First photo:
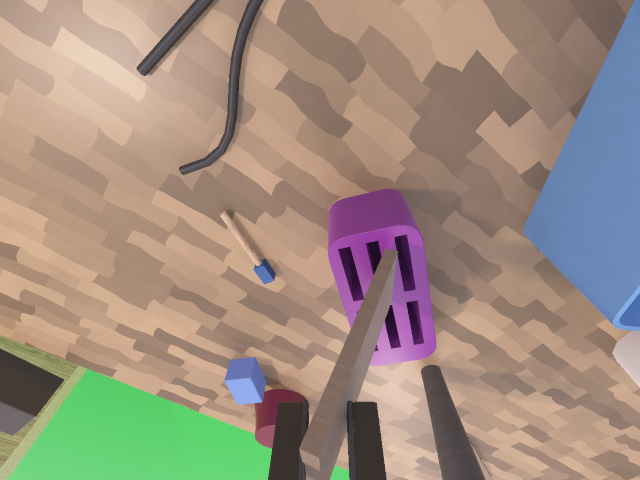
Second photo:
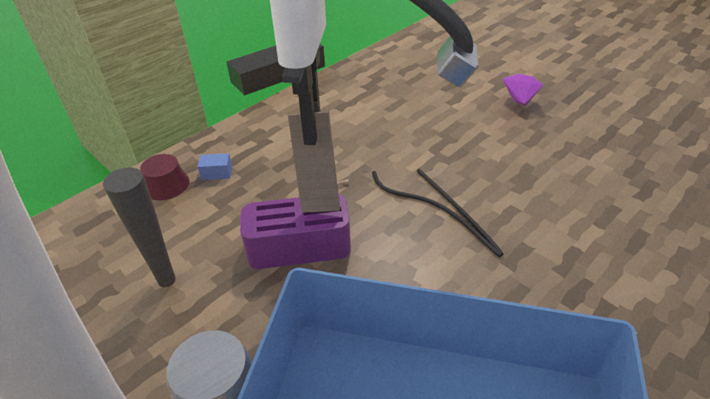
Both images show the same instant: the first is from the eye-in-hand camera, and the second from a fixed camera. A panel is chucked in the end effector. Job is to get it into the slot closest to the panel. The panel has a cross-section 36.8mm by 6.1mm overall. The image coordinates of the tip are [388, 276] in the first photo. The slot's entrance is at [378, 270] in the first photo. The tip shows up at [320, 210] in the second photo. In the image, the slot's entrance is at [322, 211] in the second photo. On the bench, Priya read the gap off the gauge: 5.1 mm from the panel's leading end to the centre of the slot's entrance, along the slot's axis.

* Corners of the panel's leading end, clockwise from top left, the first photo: [385, 248], [398, 251], [391, 301], [380, 298]
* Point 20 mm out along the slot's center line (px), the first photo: [383, 295]
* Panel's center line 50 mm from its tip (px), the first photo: [357, 357]
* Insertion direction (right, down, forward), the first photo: [0.01, -0.53, 0.85]
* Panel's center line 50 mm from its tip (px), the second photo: [314, 160]
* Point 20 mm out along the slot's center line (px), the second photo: [320, 195]
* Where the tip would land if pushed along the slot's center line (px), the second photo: [321, 214]
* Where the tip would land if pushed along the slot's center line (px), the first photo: [387, 270]

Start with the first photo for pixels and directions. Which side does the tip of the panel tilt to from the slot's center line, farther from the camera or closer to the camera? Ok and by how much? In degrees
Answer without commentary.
Closer, 1°

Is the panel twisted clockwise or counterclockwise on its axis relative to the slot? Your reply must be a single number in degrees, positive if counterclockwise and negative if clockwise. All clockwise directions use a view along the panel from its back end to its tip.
-14

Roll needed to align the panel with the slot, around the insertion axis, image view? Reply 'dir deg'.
ccw 14

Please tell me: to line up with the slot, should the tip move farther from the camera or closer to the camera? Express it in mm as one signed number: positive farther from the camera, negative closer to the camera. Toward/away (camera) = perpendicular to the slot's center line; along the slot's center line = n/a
-1.4

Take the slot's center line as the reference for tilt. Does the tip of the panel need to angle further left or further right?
Further left

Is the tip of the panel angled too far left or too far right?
Too far right

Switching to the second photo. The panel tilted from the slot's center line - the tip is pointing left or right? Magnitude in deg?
Right, 2°

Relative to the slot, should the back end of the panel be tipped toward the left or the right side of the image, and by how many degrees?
Toward the right side, 2 degrees
